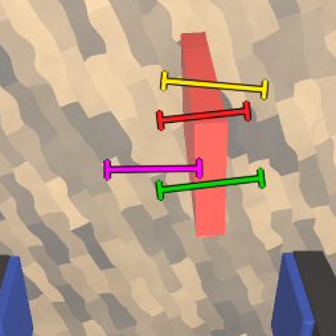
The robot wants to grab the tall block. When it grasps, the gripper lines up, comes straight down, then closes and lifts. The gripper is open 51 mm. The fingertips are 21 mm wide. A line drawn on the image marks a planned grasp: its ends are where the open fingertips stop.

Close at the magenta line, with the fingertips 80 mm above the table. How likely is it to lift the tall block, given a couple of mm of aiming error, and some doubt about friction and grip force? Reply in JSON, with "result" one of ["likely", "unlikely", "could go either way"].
{"result": "unlikely"}
